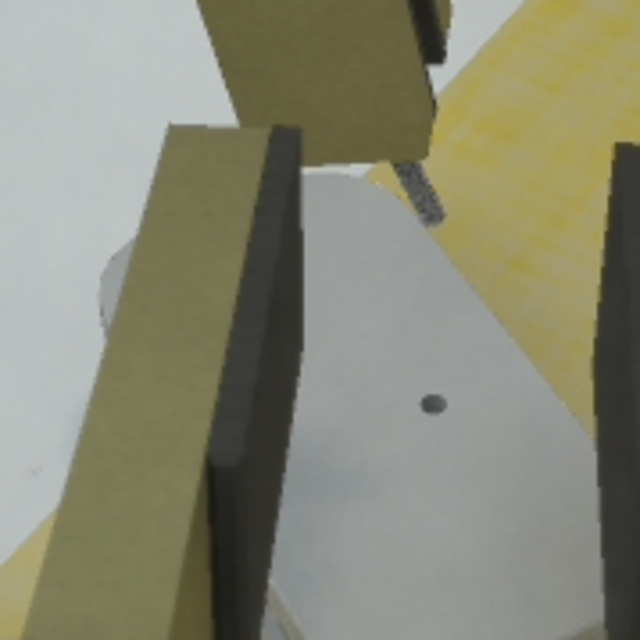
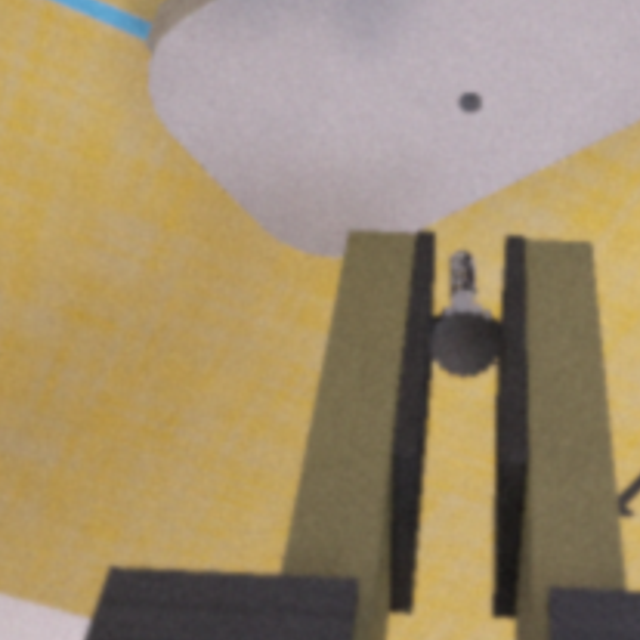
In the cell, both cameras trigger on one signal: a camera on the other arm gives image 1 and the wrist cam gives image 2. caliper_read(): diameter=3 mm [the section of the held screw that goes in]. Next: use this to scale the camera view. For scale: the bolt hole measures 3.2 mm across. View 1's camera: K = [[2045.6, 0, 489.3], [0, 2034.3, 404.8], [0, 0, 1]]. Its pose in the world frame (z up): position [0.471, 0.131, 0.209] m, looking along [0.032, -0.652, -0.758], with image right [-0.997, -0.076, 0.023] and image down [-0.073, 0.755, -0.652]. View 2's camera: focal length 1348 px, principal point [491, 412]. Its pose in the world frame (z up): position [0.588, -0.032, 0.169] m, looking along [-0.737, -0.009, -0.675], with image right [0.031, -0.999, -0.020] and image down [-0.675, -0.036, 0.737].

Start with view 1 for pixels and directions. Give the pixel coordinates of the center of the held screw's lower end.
[434, 218]
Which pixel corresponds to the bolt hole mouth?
[433, 404]
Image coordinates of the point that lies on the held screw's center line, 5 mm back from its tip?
[417, 185]
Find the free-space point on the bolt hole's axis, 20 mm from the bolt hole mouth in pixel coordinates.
[434, 290]
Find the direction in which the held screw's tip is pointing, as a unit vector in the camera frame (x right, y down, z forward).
[0.36, 0.66, 0.66]
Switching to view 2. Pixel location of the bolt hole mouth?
[470, 102]
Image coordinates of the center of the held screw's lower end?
[462, 262]
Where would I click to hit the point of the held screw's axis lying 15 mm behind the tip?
[464, 309]
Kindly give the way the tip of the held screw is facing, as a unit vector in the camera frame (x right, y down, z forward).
[-0.03, -0.42, 0.90]
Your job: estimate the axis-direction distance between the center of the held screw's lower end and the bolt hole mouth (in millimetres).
31.2
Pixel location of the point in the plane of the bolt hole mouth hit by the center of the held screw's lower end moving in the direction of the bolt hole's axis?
[470, 102]
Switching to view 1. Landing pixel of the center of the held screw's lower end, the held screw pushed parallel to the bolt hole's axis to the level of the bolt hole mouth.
[433, 404]
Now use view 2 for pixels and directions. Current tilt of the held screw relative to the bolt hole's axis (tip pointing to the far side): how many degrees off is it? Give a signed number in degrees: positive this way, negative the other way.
22
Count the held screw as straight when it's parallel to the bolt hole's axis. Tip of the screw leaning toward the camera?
No
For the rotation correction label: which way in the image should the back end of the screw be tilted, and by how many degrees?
Left, 2°
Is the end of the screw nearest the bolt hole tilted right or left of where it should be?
left
